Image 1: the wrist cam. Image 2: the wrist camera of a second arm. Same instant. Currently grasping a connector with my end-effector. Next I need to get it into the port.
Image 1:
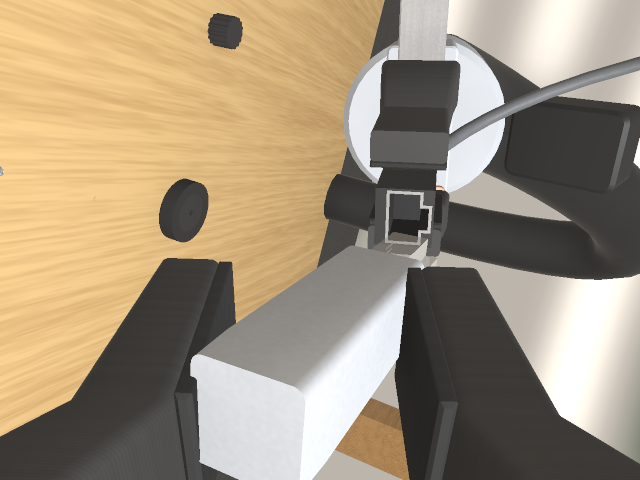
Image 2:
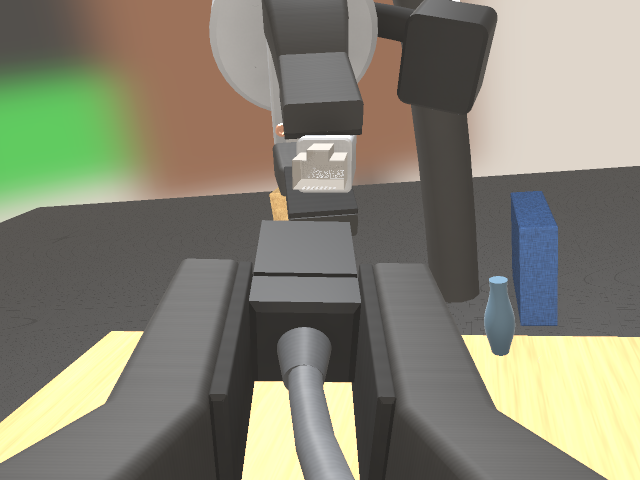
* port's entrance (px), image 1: (403, 218)
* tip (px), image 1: (407, 263)
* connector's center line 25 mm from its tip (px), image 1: (358, 312)
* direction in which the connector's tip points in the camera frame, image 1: [0.43, -0.25, 0.87]
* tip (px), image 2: (317, 175)
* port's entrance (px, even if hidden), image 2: (305, 257)
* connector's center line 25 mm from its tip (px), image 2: (327, 160)
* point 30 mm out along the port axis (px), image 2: (305, 187)
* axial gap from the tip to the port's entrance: 31 mm
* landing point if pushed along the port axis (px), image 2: (320, 244)
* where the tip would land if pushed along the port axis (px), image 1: (415, 208)
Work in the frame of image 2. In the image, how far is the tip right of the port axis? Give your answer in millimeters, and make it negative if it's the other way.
+3
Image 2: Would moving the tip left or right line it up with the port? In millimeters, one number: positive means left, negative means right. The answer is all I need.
+3
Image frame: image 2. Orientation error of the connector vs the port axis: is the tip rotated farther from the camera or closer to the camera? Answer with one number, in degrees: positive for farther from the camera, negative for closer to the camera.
-14
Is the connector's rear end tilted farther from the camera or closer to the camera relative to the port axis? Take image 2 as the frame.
farther
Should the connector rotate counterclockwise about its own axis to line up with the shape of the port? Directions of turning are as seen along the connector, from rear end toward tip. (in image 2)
yes
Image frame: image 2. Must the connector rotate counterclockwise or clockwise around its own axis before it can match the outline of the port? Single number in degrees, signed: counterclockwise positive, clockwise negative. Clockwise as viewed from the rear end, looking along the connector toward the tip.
+3
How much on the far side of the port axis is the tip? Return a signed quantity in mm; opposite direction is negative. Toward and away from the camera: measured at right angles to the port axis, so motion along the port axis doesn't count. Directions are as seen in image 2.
-3
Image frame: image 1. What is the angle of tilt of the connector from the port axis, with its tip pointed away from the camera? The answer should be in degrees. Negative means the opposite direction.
+6
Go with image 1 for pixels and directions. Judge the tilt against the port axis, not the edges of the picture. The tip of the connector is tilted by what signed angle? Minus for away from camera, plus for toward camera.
-6°
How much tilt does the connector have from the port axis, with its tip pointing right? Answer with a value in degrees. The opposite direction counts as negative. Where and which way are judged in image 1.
+14
